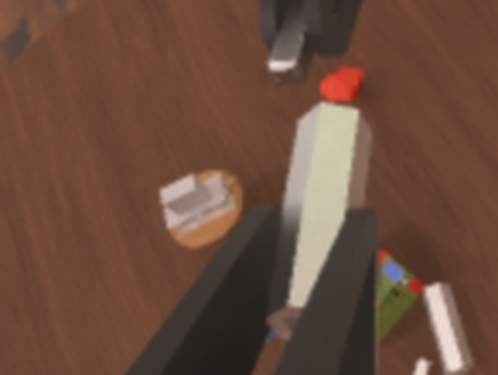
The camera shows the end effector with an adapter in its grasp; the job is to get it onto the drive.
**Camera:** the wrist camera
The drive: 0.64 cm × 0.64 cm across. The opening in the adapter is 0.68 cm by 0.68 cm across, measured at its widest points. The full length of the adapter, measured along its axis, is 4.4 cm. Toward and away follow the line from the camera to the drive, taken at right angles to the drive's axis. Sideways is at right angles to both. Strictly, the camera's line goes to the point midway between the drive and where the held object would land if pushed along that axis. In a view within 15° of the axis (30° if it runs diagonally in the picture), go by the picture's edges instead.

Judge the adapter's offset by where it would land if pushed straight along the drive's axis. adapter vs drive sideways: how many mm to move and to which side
12.2 mm, left

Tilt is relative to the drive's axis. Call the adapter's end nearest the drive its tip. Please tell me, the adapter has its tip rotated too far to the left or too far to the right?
Too far to the left.

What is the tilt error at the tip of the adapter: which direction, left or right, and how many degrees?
Left, 4.0°

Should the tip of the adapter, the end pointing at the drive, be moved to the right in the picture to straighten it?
Yes
